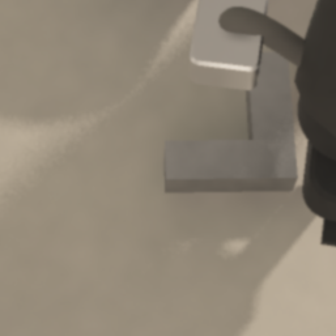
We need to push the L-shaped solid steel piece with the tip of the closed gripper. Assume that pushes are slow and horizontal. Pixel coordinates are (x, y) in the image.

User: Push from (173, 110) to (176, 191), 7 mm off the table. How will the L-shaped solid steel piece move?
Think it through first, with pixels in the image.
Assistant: In the image, it goes mostly down.
The center of mass is at (246, 138).
The push's line passes left of the center of mass.
Pushing down, left of the center of mass, turns it counterclockwise.
Answer: It slides, and turns counterclockwise by about 30° (seen from above).
